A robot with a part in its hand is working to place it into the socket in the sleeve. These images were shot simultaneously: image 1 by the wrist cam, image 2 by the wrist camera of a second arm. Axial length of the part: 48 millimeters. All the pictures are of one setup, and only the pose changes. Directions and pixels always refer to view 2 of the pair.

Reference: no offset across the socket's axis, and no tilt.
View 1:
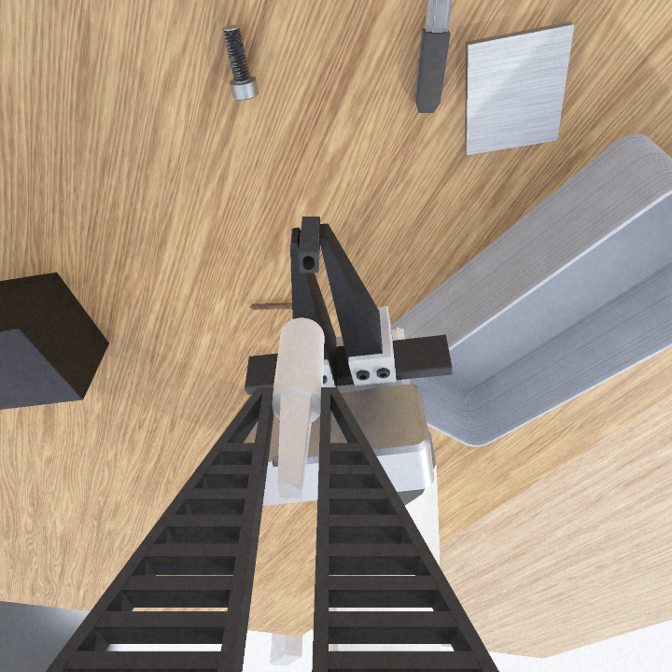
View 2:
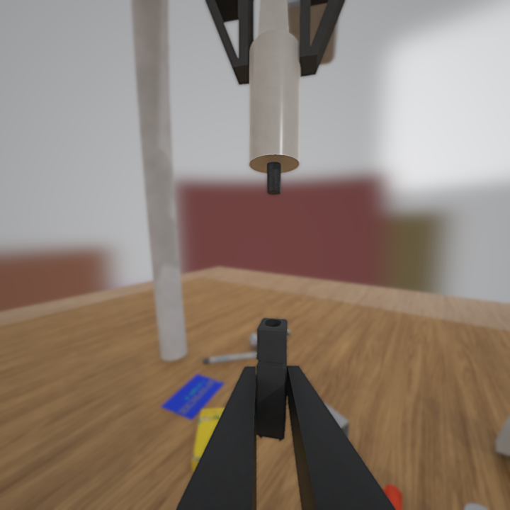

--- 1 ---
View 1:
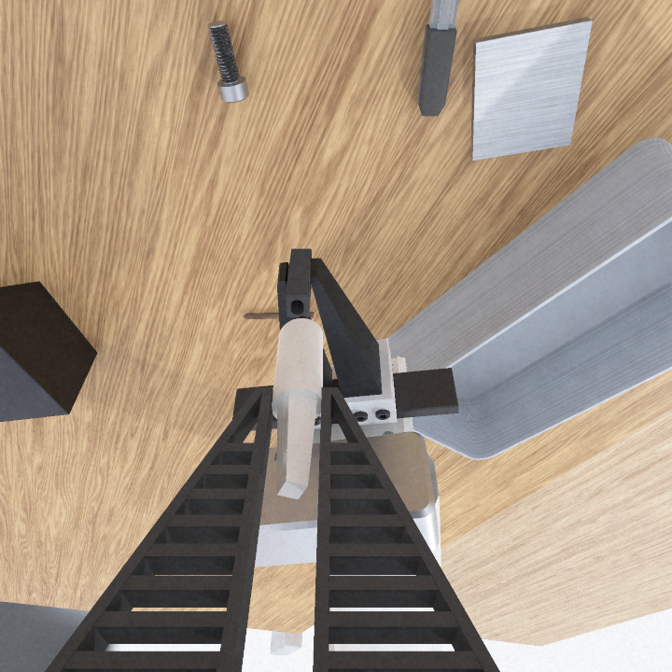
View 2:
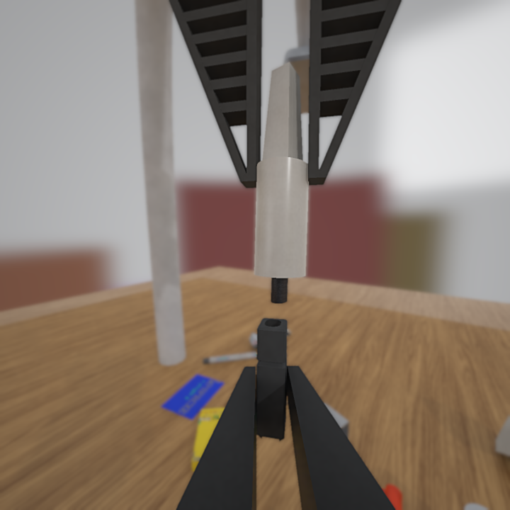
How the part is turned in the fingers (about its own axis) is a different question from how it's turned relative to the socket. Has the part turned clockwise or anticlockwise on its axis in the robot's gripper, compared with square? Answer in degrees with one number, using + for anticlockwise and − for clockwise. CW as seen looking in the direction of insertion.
-24
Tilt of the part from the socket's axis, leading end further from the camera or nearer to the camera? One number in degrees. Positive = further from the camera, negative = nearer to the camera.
-1
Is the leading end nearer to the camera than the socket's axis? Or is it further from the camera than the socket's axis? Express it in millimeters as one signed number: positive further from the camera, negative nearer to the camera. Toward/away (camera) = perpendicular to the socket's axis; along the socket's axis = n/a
-1.0
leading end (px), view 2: (279, 301)
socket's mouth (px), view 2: (272, 322)

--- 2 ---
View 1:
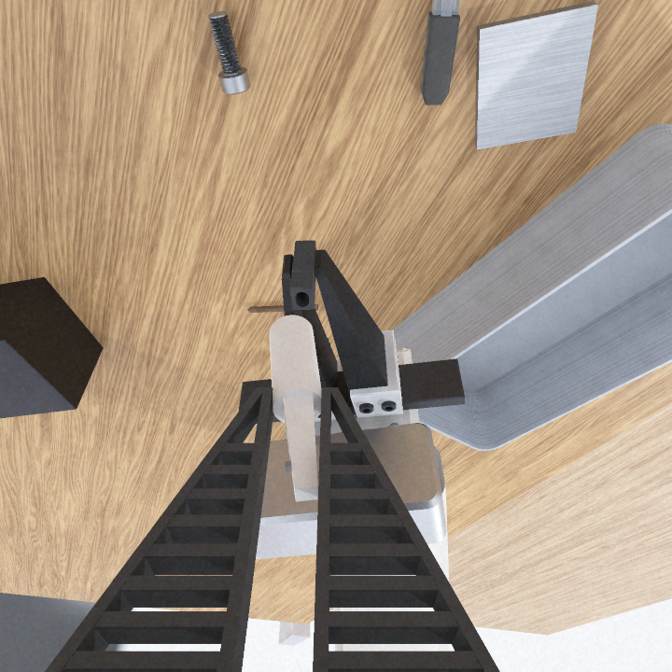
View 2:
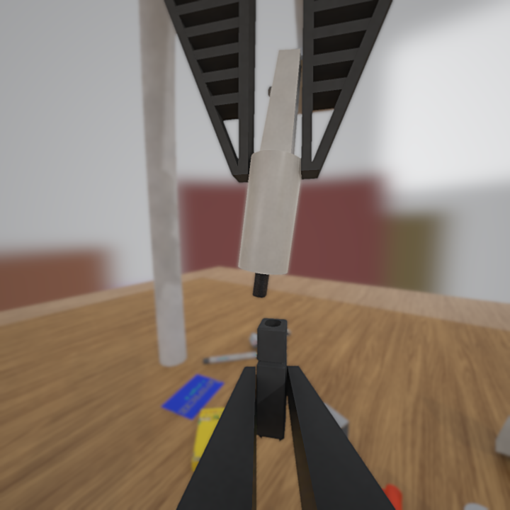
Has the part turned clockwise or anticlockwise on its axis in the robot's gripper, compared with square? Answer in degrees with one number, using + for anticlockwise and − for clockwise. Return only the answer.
-2
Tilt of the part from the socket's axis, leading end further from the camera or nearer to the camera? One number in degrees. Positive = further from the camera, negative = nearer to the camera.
3
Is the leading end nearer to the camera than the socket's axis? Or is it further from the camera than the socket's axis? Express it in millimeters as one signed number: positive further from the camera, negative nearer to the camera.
-0.4
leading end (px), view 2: (259, 295)
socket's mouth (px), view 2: (272, 322)

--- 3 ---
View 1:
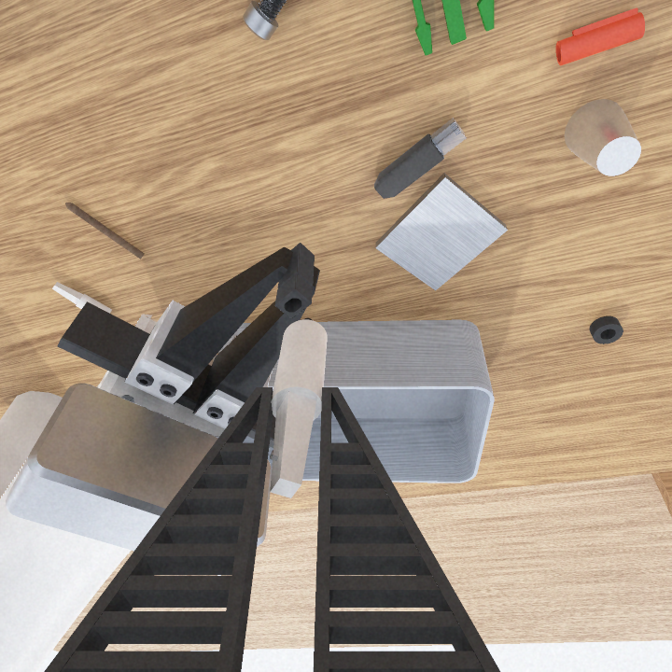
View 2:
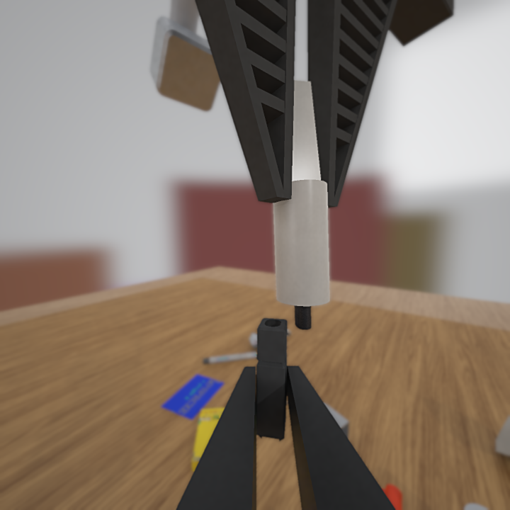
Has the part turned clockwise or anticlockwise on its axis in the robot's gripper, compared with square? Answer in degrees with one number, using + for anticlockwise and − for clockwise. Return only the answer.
-26
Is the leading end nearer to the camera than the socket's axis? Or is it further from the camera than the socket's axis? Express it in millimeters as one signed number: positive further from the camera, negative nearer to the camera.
-1.9
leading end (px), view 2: (303, 326)
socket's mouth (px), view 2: (272, 322)

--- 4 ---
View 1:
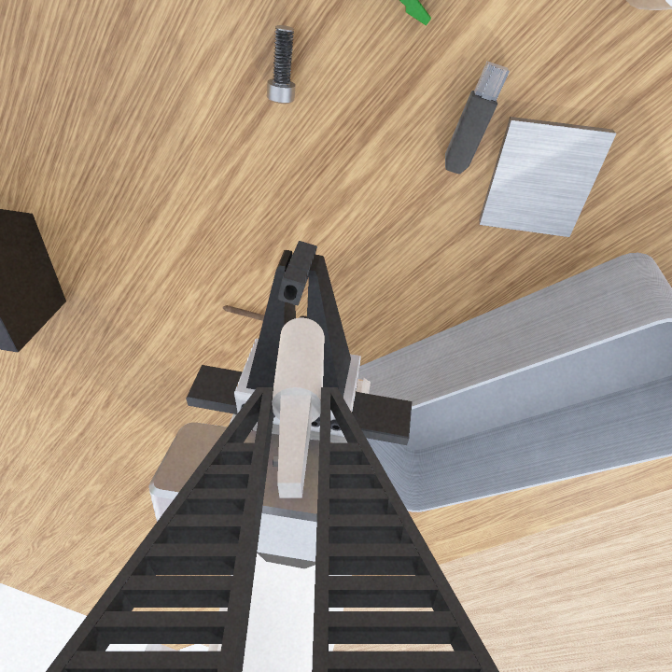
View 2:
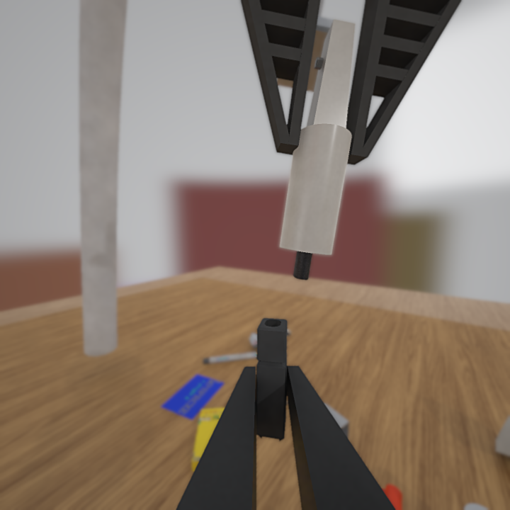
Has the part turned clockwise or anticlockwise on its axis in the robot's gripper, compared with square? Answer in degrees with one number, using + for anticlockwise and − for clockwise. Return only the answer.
0
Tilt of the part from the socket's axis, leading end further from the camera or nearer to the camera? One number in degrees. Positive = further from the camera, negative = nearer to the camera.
2
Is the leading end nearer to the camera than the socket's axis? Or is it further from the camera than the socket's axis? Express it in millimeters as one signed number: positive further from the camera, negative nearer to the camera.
-1.0
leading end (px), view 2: (300, 278)
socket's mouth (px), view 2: (272, 322)
